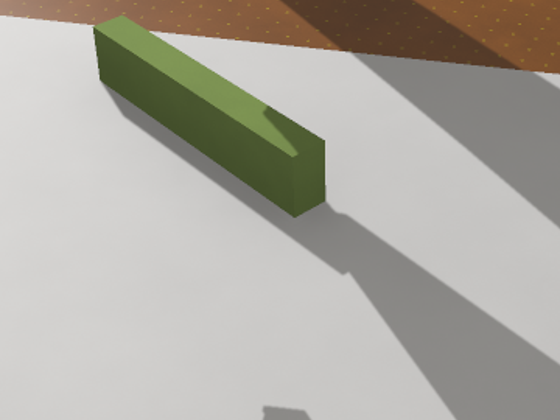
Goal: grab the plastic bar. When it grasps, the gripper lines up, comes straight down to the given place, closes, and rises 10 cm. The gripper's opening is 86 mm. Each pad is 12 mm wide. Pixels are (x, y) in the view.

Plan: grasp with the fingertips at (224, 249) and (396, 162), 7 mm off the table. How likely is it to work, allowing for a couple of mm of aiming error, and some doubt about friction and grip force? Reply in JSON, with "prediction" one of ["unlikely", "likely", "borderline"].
{"prediction": "borderline"}
